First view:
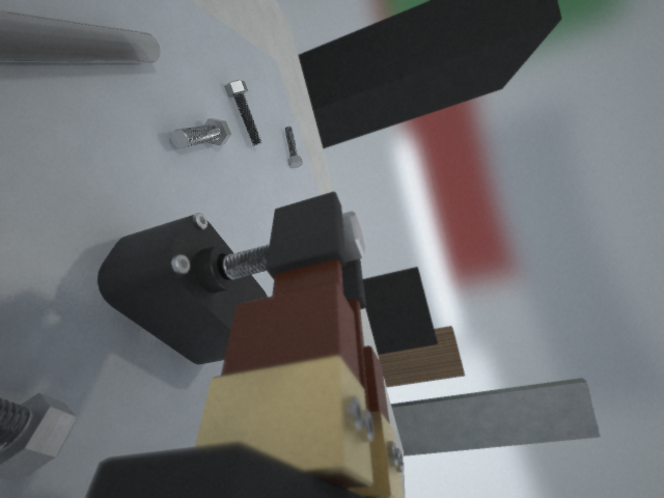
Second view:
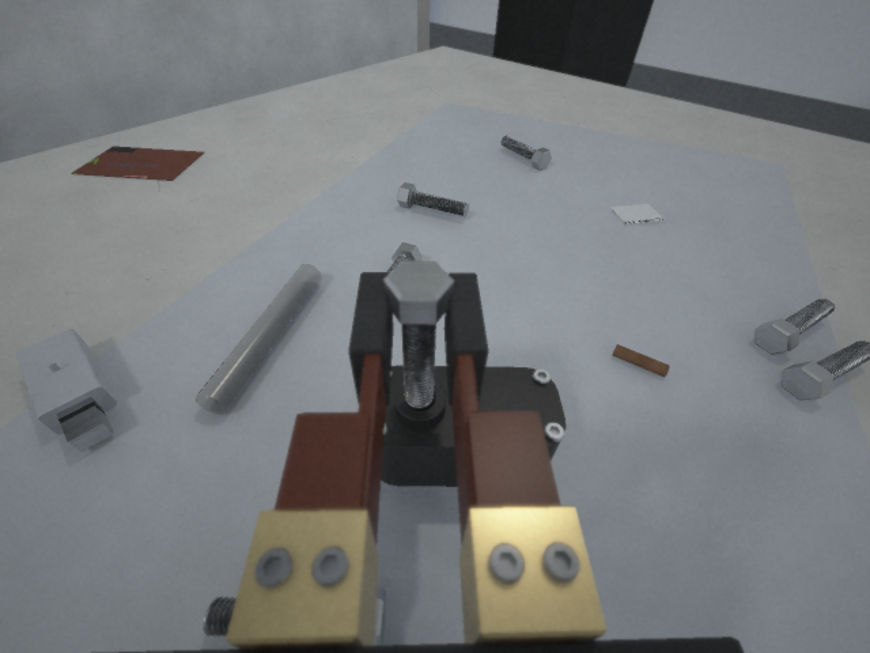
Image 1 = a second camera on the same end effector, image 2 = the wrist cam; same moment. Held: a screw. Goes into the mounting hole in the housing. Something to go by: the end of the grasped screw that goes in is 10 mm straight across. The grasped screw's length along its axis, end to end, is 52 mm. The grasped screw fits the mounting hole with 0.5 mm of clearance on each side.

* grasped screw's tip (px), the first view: (230, 267)
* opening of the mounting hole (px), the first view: (225, 266)
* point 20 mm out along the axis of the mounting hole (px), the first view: (270, 254)
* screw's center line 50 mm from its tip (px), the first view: (353, 234)
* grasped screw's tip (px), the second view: (418, 396)
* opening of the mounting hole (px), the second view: (420, 397)
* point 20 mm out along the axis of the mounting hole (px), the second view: (420, 361)
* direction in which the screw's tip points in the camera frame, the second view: [-0.02, 0.70, 0.71]
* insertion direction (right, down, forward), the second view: [-0.02, 0.70, 0.71]
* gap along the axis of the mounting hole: 2.8 mm
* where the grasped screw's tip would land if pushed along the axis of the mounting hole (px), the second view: (418, 401)
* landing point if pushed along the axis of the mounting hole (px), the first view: (223, 268)
